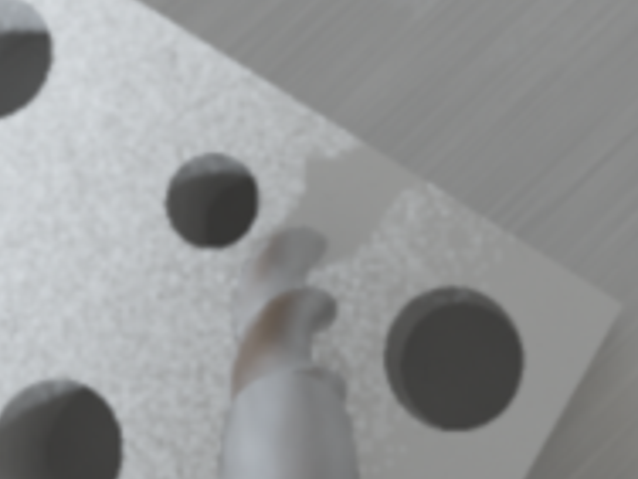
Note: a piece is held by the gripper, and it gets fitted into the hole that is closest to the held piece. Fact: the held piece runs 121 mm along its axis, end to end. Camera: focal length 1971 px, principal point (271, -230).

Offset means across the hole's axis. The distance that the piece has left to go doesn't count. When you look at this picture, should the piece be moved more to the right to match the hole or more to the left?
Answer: left
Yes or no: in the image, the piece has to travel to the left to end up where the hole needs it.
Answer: Yes
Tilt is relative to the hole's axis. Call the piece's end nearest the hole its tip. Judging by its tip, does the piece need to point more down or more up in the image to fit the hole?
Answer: down
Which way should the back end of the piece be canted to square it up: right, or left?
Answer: It should be canted left.
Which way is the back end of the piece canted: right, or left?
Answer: It's canted right.
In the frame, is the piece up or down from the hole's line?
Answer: It's down from the line in the frame.
